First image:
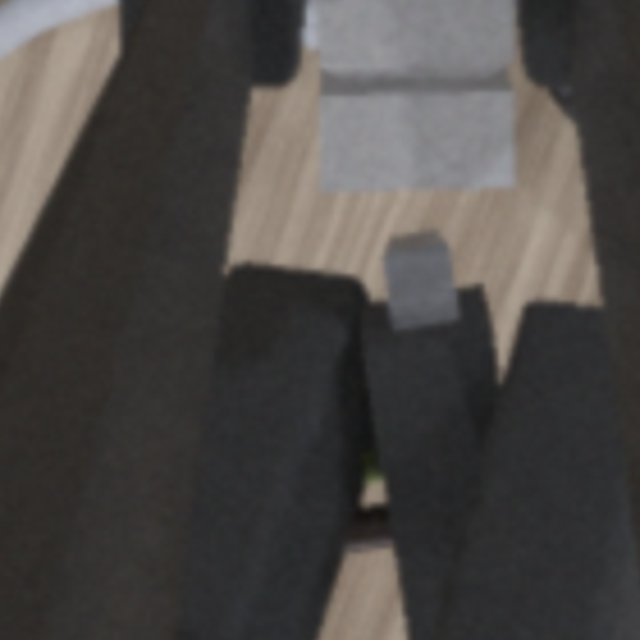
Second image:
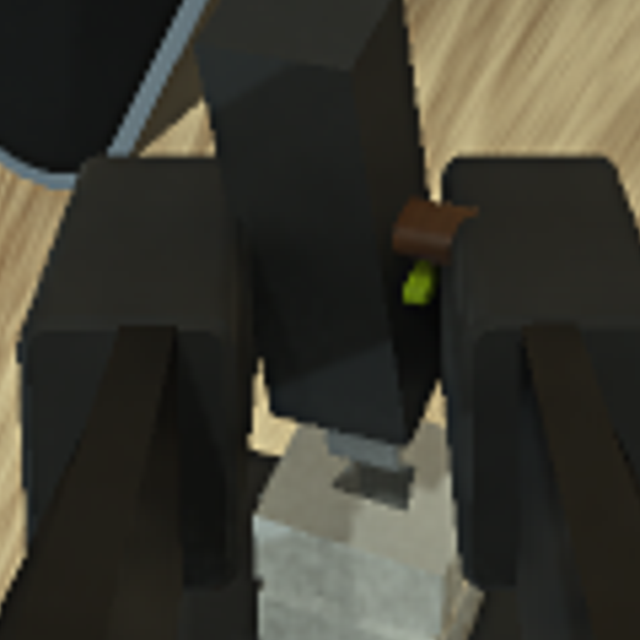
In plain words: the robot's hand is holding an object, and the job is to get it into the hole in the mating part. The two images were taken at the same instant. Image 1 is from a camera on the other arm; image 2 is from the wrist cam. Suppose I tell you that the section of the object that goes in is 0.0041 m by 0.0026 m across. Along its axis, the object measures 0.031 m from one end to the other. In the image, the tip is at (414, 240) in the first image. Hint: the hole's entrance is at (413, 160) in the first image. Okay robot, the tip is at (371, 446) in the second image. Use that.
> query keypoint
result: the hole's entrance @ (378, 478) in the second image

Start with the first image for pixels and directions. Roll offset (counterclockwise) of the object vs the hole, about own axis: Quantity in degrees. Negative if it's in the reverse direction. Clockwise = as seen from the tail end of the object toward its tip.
-1
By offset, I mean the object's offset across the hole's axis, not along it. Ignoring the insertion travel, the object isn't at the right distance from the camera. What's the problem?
It's too close to the camera.
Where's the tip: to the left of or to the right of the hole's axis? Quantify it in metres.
0.000 m
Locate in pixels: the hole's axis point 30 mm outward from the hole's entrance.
(417, 619)
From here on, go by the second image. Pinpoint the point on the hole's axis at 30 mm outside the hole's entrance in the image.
(384, 94)
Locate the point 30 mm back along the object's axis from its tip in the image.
(299, 22)
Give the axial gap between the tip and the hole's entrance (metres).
0.005 m
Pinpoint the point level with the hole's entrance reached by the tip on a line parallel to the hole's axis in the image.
(371, 496)
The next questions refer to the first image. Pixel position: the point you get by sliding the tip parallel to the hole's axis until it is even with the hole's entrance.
(413, 168)
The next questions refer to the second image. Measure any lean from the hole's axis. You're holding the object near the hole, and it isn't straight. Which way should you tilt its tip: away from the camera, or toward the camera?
away
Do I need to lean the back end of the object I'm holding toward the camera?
Yes.
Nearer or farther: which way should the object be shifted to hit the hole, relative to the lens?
Farther
